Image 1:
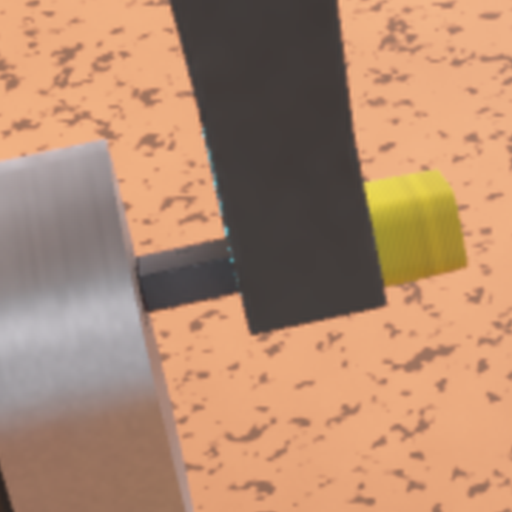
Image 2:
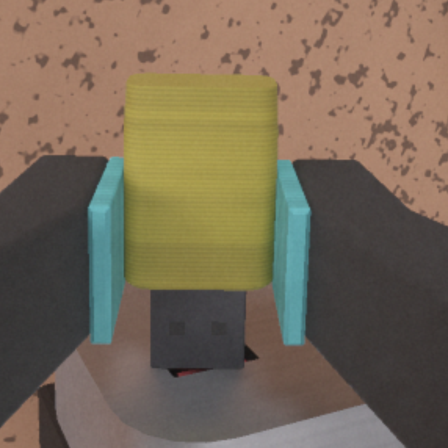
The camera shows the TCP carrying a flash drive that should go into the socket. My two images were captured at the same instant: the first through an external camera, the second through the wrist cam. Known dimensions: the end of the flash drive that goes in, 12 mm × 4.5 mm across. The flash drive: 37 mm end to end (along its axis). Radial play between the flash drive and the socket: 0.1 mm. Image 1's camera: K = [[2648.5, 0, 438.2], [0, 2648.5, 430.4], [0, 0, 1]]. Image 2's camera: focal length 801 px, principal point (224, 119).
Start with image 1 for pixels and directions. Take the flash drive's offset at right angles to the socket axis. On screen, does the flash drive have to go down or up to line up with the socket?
Down
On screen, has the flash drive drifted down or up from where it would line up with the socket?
Up
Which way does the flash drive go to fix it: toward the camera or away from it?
Toward the camera, 2 mm.
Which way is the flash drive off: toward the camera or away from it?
Away from the camera, 2 mm.
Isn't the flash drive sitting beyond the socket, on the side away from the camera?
Yes
